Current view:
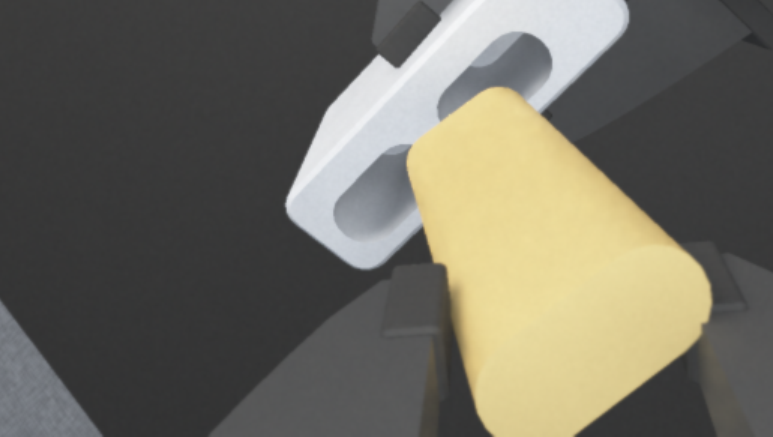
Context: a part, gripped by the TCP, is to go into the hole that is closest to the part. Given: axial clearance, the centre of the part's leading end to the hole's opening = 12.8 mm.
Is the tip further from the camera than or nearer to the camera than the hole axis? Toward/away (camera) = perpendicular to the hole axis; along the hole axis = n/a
Further
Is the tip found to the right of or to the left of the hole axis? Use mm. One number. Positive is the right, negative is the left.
-4.1
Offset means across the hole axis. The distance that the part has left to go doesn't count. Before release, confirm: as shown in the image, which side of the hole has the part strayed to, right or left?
Left
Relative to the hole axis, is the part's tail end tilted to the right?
Yes
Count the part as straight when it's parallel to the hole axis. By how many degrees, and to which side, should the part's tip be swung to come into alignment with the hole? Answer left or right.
10 degrees, right
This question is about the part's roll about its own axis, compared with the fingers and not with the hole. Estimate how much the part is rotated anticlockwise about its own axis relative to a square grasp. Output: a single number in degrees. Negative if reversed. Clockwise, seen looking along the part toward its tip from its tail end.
30
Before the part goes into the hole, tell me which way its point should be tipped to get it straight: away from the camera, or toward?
Toward
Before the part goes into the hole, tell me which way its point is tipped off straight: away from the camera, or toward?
Away
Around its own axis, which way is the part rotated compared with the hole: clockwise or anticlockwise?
Clockwise
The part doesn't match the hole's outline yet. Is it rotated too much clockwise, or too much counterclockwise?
It's rotated too much clockwise.
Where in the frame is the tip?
(469, 141)
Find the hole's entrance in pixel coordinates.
(494, 87)
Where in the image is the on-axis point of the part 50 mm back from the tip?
(524, 232)
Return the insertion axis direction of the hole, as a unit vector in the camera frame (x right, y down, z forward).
[0.03, -0.37, 0.93]
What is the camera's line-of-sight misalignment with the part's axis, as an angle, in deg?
16°
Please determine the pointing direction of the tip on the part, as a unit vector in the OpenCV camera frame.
[-0.16, -0.17, 0.97]
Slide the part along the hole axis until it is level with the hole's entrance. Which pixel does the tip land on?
(471, 112)
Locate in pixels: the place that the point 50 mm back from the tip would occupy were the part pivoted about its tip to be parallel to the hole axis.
(454, 306)
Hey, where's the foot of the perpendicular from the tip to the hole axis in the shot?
(493, 114)
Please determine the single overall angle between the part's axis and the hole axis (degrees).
16°
